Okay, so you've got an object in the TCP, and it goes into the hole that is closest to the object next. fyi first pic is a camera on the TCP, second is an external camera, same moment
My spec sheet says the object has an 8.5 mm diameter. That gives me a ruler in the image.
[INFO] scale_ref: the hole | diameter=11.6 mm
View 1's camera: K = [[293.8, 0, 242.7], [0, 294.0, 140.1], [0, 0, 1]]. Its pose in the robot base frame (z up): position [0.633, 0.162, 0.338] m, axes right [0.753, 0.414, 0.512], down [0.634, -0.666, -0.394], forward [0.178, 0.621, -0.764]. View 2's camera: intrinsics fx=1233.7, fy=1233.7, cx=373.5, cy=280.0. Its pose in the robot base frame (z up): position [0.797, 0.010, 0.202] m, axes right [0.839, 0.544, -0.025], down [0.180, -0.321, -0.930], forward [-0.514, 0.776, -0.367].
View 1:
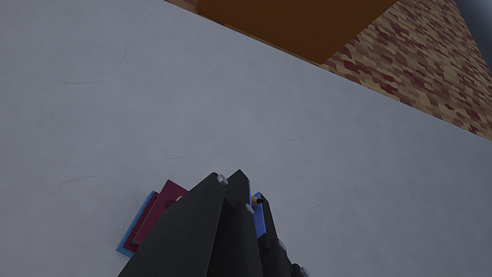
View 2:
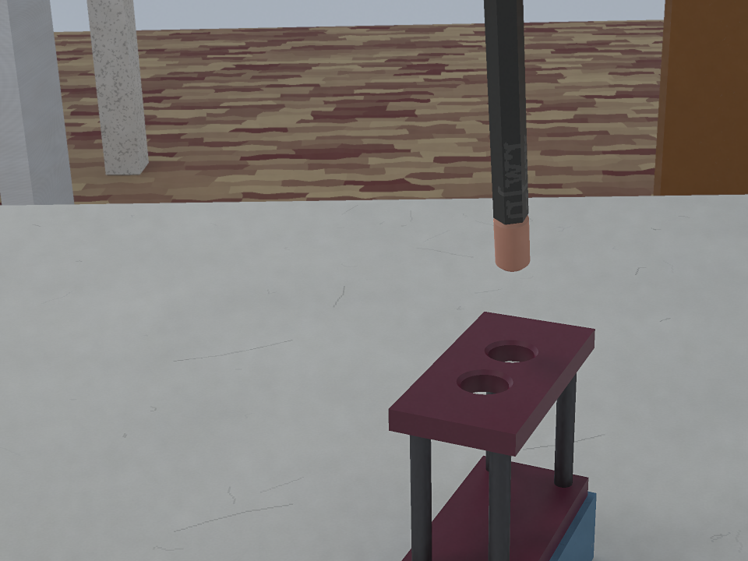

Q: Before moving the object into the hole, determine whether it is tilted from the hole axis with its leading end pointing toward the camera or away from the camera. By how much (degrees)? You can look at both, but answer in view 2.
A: Away, 14°

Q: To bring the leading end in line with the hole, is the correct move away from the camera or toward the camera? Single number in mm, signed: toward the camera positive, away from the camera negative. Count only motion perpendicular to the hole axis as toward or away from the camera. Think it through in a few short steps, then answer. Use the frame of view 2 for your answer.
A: View 2: leading end at [512, 264], hole at [511, 351]
View 1: leading end at [180, 201], hole at [172, 206]
Let g be the gap along the axis, d the offset away from view 2's camera, and s the offset to the right in view 2
s ≈ 0.0 mm
In view 2 it looks 21.1 mm out along the axis: 0.91 g + 0.42 d = 21.1
In view 1 it looks 0.5 mm across the axis (down is positive): -0.73 d + 0.68 s = 0.5
Solving: g = 23.5 mm, d = -0.7 mm
So: -0.7

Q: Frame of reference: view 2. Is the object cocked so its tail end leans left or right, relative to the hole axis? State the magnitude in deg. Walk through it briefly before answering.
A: Leading end at [512, 264]
50 mm back along its center line: [506, 78]
If it were straight, that would be at [516, 60]
The difference has a component of 9.5 px left
At about 4.47 px/mm, that's 9.5 / 4.47 = 2.1 mm
Its tail end leans asin(2.1 / 50) = 2° that way, so its leading end points right
So: Left, 2°
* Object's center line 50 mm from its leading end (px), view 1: [199, 201]
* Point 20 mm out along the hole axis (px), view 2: [512, 277]
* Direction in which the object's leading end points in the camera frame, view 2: [0.09, 0.81, 0.57]
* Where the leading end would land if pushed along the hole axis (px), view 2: [511, 352]
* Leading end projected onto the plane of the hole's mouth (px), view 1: [171, 207]
